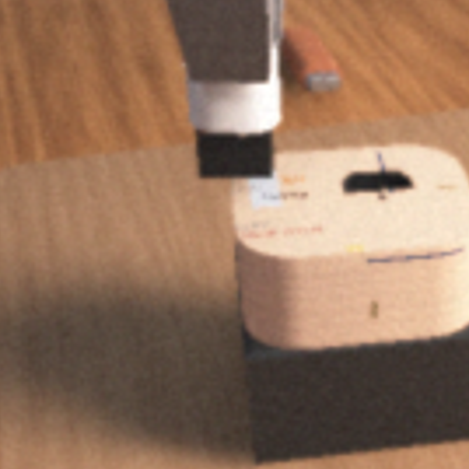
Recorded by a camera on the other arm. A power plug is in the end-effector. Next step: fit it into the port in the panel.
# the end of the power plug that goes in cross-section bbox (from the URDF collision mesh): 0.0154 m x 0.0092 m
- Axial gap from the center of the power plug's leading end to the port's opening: 5.2 mm
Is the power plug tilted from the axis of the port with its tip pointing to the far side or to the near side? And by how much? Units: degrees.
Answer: 1.2° to the near side
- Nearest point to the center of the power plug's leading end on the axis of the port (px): (376, 160)
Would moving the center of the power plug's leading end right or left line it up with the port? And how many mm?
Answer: 29.7 mm right
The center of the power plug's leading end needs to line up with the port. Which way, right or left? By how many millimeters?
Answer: 29.7 mm right
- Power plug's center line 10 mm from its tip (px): (235, 126)
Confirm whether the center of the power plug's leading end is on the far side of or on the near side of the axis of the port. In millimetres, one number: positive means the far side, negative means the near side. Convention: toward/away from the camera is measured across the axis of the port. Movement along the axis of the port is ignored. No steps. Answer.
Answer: -2.1
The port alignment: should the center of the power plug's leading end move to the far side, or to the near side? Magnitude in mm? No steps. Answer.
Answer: 2.1 mm to the far side
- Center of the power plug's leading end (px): (238, 169)
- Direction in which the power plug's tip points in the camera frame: [-0.04, 0.83, 0.56]
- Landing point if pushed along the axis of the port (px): (240, 190)
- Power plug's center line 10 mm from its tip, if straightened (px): (234, 126)
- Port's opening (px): (376, 181)
